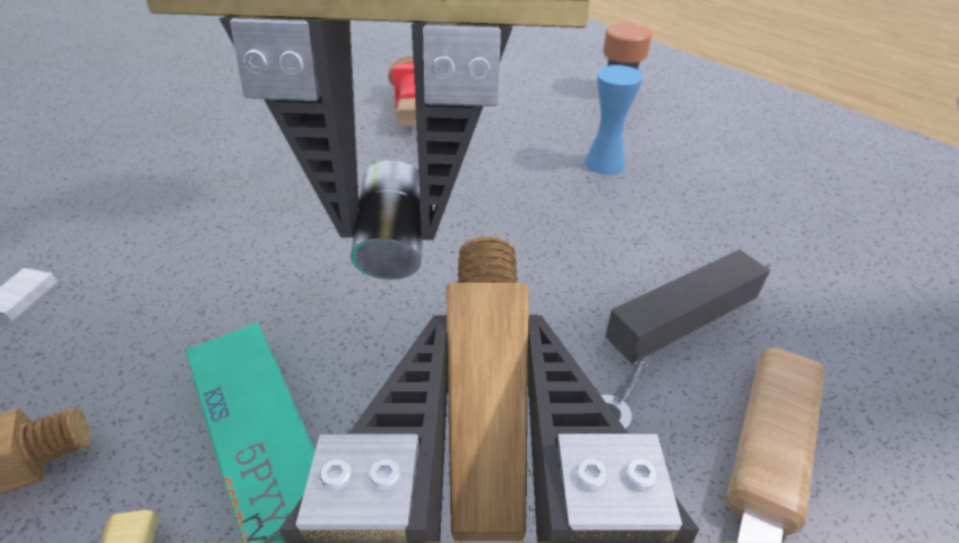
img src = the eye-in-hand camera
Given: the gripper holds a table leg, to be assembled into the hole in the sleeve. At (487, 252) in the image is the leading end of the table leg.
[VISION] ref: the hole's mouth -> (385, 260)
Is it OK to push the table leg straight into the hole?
No. Swing the table leg's back end 2.2° towards the camera, pivoting on its tip. Move the table leg 27.6 mm left and 8.7 mm away from the camera. Then guide it straight in.
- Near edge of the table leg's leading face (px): (490, 236)
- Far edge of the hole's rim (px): (387, 277)
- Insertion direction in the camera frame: [0.00, -0.83, 0.56]
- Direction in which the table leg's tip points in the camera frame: [0.00, -0.85, 0.53]
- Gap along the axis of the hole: 1.5 mm
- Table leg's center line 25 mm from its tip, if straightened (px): (487, 333)
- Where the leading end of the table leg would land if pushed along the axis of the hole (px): (487, 247)
